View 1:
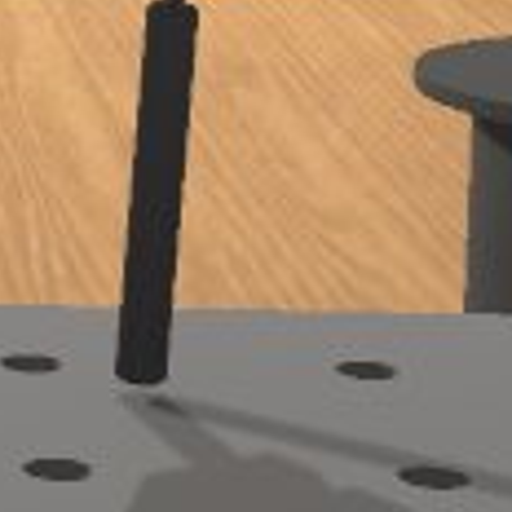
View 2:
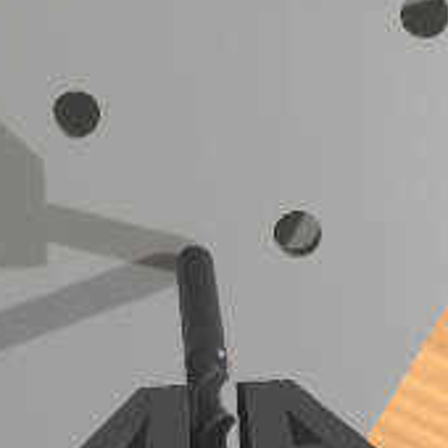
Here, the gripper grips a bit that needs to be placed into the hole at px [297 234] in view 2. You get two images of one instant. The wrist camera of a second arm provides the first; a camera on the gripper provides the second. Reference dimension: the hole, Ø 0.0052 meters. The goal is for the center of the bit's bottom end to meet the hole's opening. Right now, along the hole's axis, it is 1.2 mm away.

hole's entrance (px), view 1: [31, 363]
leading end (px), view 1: [140, 380]
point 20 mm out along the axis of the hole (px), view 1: [37, 120]
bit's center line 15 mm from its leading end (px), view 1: [156, 190]
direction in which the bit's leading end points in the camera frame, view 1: [-0.08, 1.00, 0.05]
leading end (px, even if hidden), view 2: [194, 262]
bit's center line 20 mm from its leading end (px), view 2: [202, 329]
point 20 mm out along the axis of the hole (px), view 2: [310, 281]
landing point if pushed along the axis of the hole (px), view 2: [194, 259]
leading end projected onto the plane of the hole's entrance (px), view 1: [139, 395]
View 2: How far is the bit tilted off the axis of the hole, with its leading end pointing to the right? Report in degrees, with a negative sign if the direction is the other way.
-1
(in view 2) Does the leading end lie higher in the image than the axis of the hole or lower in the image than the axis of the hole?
lower
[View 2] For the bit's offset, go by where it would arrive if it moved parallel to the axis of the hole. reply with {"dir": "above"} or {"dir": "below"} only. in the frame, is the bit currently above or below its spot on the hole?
{"dir": "below"}
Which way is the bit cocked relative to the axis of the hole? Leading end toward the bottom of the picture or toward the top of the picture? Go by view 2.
up
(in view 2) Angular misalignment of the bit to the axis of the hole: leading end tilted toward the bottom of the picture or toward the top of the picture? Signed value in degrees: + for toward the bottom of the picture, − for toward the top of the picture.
-5
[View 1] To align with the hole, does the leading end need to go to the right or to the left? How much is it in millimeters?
left, 8.6 mm
